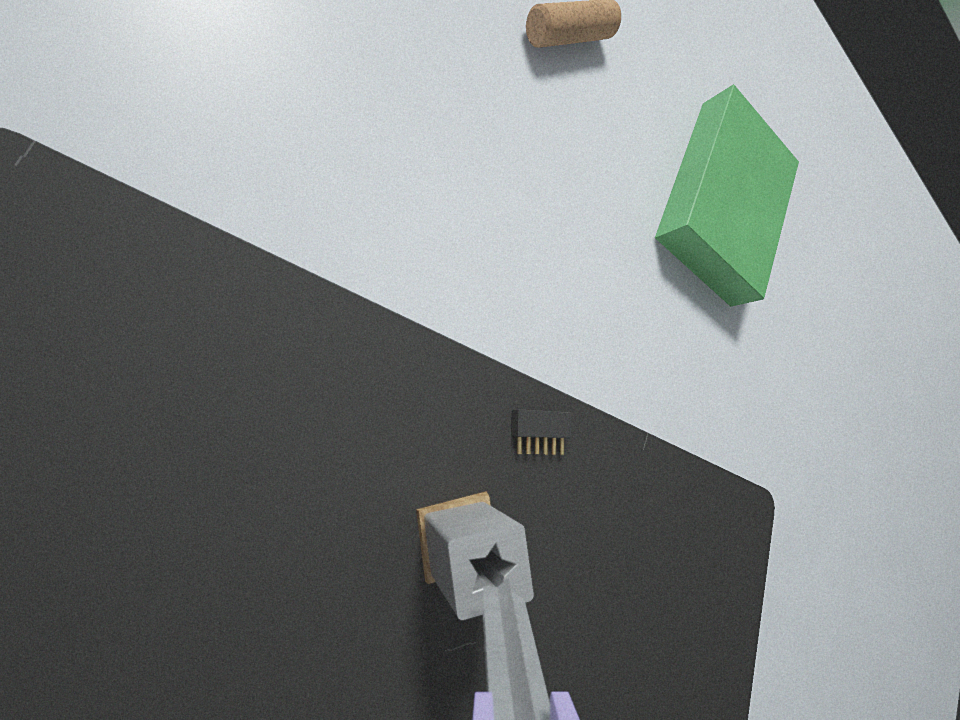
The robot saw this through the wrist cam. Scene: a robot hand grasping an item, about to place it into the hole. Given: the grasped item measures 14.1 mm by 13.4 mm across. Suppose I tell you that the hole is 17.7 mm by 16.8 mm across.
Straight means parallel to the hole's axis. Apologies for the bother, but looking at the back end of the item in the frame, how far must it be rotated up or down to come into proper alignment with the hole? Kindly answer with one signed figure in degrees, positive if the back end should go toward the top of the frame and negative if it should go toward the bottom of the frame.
+3°
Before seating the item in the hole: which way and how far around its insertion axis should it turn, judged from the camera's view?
counterclockwise 8°
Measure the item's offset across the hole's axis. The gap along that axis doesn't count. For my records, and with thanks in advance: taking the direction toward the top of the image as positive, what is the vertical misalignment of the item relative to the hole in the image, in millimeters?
-6 mm
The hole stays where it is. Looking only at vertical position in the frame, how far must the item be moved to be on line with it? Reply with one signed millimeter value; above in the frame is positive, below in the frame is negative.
+6 mm
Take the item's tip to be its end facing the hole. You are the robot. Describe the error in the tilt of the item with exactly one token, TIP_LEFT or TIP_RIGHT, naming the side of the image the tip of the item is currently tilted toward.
TIP_RIGHT
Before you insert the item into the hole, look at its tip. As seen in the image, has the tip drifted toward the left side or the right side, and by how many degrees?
The right side, 16 degrees
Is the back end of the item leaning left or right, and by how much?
Left, 16°
